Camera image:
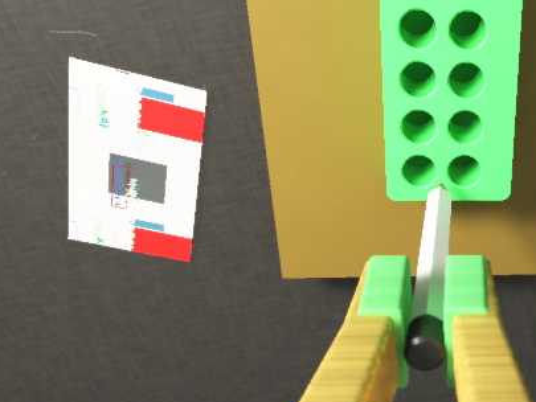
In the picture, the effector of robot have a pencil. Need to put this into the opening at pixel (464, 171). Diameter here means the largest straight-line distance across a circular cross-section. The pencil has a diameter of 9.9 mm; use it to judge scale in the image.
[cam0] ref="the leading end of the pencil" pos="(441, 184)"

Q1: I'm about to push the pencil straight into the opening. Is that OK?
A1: No. Swing the pencil's rear end 4° right and 4° to the far side, pivoting on its leading end. Move the pencil 9.9 mm right and 2.3 mm to the near side. Then push it straight in.
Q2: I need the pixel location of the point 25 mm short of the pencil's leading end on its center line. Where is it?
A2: (439, 206)
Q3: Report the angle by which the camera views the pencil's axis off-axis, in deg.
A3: 19
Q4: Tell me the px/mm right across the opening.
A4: 2.5
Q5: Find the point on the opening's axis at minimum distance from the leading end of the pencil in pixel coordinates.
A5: (465, 174)
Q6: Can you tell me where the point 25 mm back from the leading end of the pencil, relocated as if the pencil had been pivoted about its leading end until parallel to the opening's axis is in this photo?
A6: (444, 210)
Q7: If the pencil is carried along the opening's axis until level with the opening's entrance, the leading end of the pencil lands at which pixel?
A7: (441, 181)
